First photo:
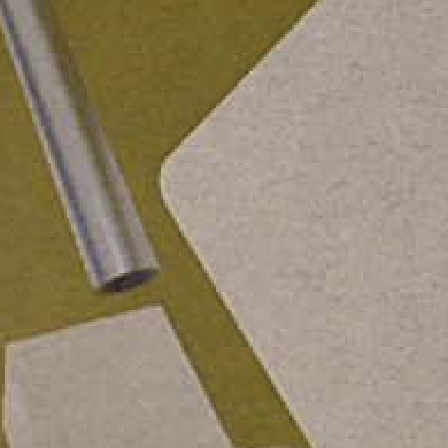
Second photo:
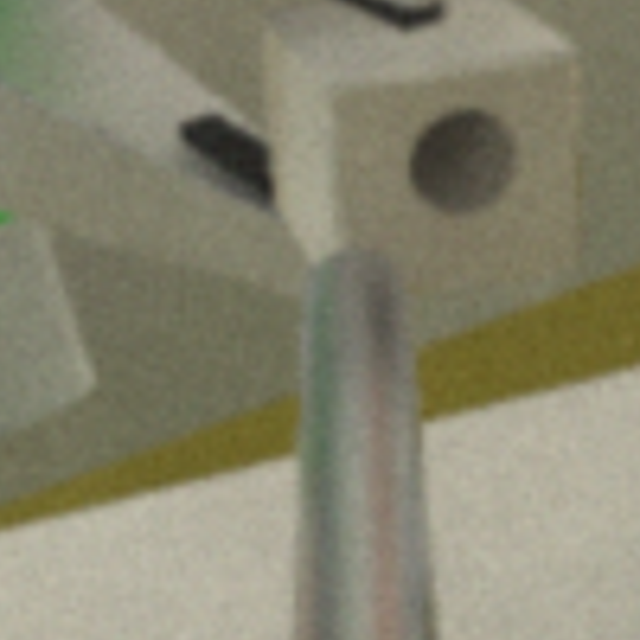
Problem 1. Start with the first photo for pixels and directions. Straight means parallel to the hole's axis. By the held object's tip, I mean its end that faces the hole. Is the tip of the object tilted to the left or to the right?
The tip is tilted to the left.
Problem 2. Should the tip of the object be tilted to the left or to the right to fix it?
The tip should be tilted to the right.
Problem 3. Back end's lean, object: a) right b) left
a
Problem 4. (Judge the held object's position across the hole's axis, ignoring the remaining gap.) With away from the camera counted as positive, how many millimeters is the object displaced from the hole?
-7.3 mm
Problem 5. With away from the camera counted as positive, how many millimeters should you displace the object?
7.3 mm
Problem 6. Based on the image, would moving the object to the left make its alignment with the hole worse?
No
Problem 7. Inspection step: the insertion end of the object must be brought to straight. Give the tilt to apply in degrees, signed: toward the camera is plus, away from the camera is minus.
12°
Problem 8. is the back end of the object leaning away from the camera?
no
